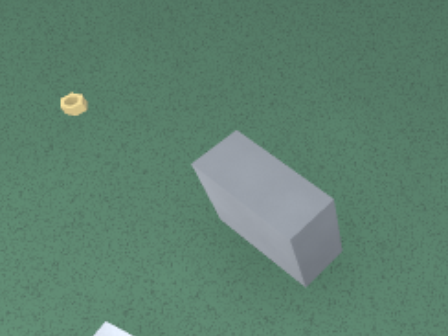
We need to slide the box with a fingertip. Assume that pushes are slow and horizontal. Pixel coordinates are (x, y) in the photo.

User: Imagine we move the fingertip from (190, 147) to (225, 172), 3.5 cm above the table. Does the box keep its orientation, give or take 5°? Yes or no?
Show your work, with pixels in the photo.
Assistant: In the photo, it goes mostly right.
The center of mass is at (271, 210). Projected to the push's height, it's at (268, 201).
The push's line passes through the center of mass.
Pushing right, through the center of mass, slides it with almost no turn.
Answer: Yes
